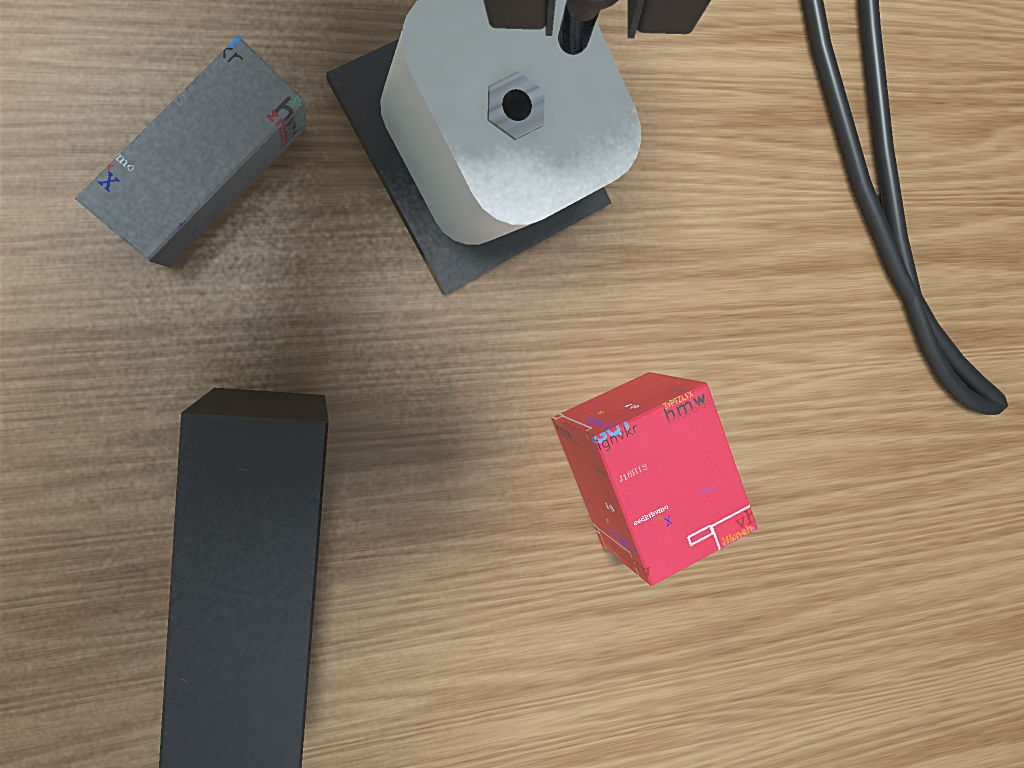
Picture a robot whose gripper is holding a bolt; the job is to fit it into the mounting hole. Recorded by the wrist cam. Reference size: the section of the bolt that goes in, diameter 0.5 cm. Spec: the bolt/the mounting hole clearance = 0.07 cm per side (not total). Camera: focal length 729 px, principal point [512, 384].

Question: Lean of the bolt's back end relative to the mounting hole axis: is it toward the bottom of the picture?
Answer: yes

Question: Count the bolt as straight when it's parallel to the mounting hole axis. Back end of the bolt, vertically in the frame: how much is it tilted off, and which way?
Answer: 4°, down

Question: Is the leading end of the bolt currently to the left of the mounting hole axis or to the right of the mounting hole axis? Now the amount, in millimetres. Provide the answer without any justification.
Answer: 0 mm

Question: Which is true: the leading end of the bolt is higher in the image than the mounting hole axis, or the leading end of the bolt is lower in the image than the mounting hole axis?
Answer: higher

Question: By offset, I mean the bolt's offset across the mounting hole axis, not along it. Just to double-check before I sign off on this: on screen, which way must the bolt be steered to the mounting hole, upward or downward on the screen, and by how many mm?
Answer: Downward, 1 mm

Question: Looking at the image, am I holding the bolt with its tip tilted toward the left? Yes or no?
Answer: No

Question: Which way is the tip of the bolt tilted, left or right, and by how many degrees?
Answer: Right, 15 degrees

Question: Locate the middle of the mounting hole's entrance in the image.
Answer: [517, 105]

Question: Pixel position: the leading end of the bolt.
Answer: [573, 39]

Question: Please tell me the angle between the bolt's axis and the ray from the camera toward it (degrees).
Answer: 16°

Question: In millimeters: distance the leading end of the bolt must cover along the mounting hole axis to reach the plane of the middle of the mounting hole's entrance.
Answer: 34 mm

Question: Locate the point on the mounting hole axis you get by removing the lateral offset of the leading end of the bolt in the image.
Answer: [574, 47]

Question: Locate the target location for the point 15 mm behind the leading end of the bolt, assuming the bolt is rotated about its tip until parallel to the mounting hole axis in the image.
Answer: [609, 0]

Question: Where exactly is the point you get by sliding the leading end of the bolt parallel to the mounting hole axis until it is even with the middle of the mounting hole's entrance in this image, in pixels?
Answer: [516, 99]
